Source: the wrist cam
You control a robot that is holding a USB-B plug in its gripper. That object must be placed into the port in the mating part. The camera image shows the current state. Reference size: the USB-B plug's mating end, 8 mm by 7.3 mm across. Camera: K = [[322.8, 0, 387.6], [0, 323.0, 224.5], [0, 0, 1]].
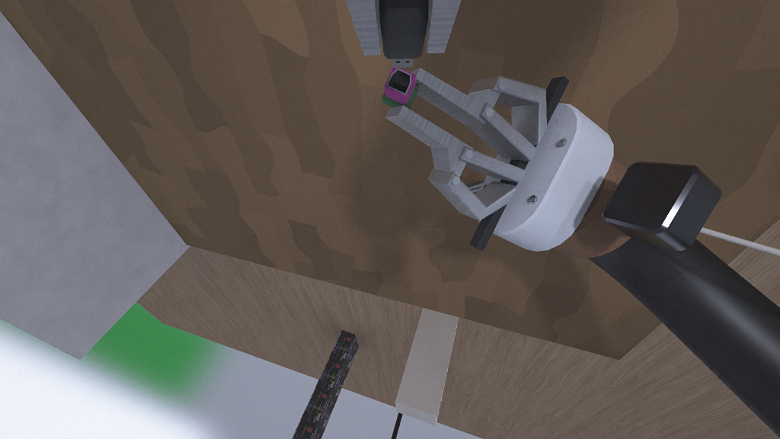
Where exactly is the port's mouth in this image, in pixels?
(400, 81)

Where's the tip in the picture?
(402, 58)

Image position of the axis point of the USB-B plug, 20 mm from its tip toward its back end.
(403, 32)

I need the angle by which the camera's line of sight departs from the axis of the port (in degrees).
19

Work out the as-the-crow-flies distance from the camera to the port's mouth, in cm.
15.8 cm

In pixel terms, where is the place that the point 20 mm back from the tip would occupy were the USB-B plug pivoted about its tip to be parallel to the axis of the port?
(402, 31)

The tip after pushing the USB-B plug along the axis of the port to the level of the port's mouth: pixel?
(402, 76)

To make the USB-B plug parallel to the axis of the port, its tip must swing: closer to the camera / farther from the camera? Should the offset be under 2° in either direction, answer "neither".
neither

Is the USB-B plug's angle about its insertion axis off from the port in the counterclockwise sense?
Yes.

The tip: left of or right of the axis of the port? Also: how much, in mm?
1.0 mm right

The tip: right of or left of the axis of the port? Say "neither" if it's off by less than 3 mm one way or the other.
neither

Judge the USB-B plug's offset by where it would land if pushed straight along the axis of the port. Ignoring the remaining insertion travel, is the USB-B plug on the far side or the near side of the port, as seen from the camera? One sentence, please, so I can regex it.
It is on the far side.

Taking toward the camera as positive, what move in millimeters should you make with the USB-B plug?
2.0 mm
